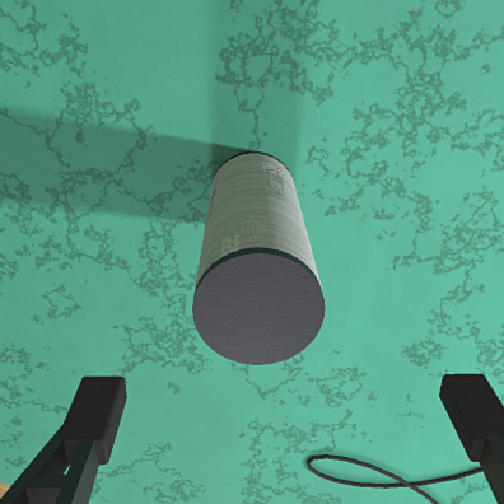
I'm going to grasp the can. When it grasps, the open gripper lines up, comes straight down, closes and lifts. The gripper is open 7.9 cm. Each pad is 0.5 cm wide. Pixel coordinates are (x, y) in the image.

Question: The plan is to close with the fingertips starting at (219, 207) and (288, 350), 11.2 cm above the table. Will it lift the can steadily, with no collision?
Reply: Yes.
